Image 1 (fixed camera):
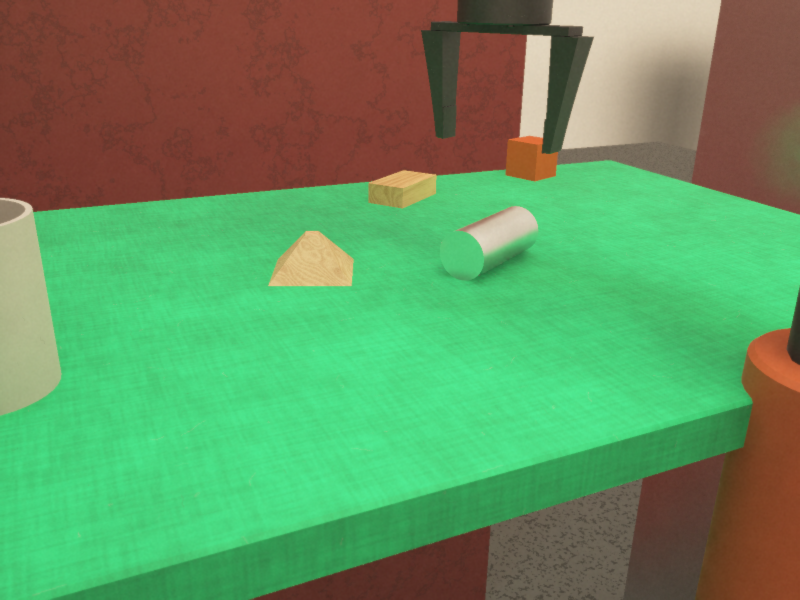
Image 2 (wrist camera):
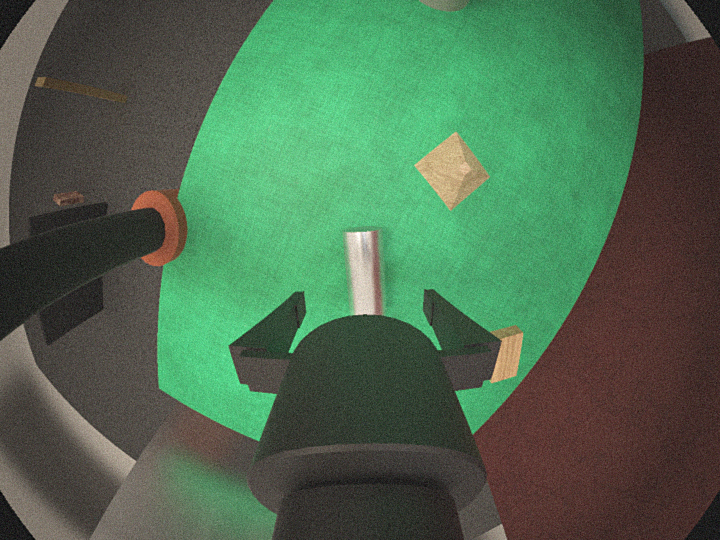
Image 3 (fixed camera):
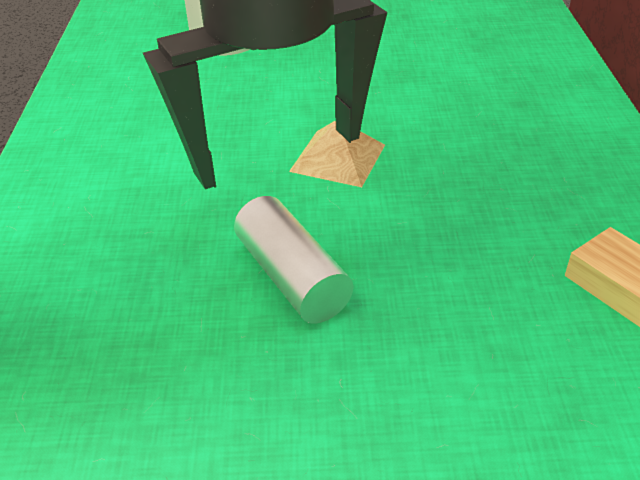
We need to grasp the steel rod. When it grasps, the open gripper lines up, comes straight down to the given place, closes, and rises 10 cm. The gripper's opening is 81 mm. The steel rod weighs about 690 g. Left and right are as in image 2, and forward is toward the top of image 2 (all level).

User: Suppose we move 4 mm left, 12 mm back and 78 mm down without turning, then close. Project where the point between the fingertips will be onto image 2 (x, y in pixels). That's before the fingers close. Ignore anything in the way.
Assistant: [359, 279]

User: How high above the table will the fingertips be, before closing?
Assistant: 14 mm

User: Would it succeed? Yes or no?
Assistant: Yes
